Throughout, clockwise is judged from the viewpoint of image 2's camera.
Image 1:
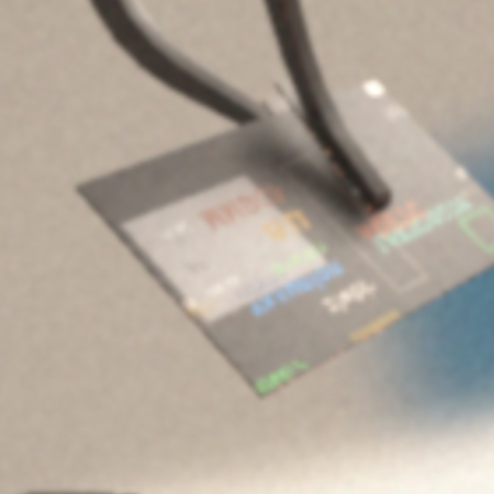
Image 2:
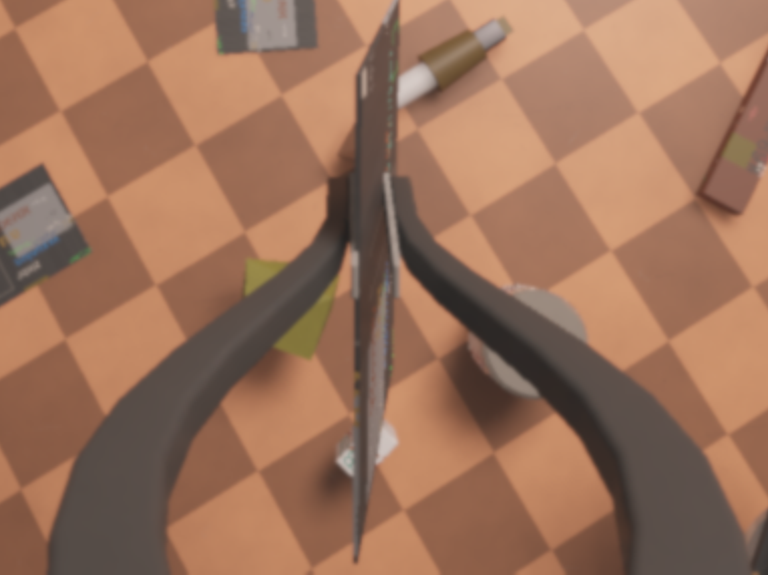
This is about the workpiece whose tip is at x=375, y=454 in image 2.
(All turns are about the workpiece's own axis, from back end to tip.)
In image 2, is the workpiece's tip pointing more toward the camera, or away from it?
Away
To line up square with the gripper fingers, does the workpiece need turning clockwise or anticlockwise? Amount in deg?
Anticlockwise, 9°
